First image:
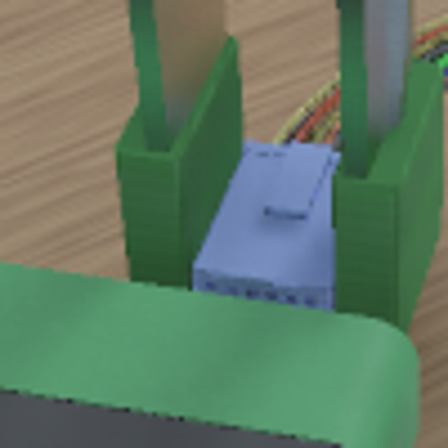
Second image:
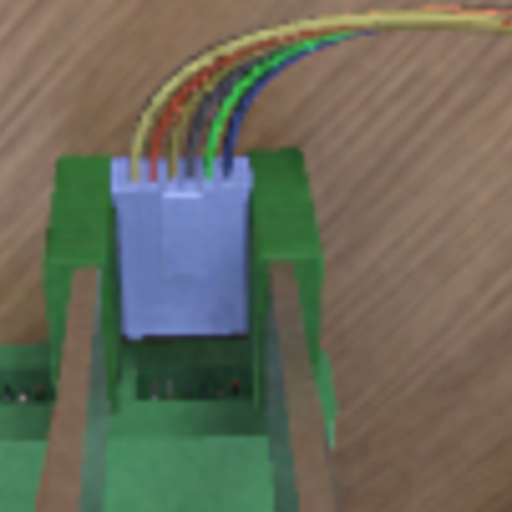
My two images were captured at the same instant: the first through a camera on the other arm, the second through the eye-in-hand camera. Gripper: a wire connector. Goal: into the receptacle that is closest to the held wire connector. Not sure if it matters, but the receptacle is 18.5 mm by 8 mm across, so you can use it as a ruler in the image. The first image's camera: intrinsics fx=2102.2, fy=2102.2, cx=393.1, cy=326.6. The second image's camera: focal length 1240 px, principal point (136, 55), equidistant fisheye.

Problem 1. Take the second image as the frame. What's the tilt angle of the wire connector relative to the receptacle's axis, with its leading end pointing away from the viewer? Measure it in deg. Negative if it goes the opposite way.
0.0
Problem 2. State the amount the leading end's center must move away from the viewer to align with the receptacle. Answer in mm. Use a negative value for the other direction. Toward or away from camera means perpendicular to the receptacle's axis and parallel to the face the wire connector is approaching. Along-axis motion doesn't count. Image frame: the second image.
0
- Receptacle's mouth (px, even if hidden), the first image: (244, 373)
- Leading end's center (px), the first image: (262, 302)
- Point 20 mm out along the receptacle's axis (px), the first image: (288, 264)
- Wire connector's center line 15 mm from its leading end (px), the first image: (293, 225)
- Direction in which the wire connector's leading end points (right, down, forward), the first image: [-0.22, 0.67, -0.71]
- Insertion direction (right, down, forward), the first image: [-0.22, 0.67, -0.71]
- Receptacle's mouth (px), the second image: (194, 382)
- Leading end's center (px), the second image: (184, 319)
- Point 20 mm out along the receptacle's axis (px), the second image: (192, 279)
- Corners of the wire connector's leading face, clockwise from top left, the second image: (124, 305), (244, 302), (246, 334), (122, 337)
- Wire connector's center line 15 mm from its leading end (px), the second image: (182, 237)
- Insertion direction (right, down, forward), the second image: [0.04, 0.89, 0.46]
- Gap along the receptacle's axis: 13 mm
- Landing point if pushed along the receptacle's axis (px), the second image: (186, 382)
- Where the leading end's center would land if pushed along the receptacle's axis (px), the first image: (233, 372)
